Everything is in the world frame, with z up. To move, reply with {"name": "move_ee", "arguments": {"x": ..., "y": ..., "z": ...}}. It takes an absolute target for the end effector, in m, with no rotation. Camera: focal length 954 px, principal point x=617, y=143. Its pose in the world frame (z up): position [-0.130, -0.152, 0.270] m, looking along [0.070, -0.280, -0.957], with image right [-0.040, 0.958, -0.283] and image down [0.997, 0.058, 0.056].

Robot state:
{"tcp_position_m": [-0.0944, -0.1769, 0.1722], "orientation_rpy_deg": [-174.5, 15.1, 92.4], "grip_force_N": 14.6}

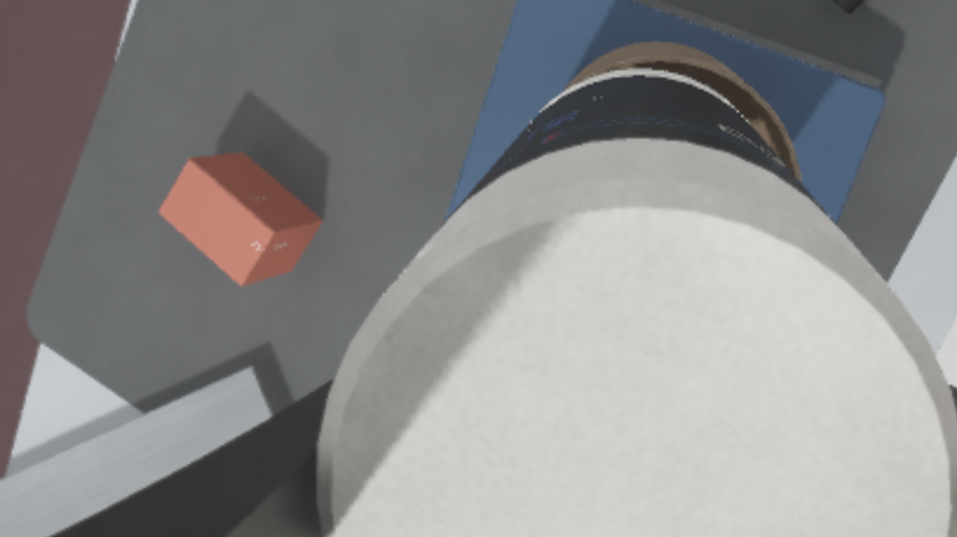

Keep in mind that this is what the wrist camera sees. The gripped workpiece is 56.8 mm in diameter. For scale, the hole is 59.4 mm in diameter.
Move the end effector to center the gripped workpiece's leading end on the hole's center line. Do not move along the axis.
{"name": "move_ee", "arguments": {"x": -0.0942, "y": -0.1724, "z": 0.1710}}
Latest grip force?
14.6 N
